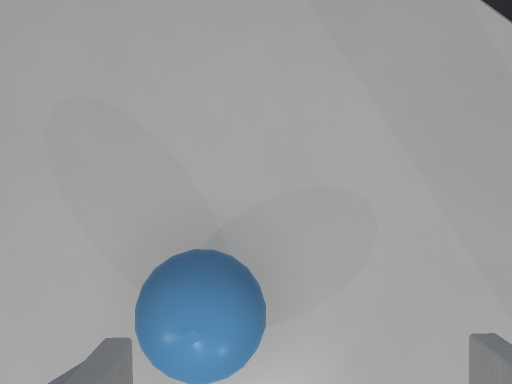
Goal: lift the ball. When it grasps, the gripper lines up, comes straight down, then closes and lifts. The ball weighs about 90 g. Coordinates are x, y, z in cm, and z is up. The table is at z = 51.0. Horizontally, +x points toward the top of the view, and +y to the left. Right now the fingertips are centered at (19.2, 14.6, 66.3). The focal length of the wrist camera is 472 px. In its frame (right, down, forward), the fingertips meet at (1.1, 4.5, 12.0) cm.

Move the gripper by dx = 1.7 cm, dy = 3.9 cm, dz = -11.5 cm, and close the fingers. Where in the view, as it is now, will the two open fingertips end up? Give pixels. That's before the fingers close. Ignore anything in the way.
(115, 238) and (286, 236)

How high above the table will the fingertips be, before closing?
3.7 cm

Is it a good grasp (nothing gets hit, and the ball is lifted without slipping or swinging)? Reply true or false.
false

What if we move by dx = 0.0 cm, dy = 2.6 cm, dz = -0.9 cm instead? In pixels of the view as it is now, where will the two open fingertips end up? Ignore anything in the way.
(46, 356) and (356, 352)

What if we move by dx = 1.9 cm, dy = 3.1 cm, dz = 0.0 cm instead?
(11, 297) and (347, 293)
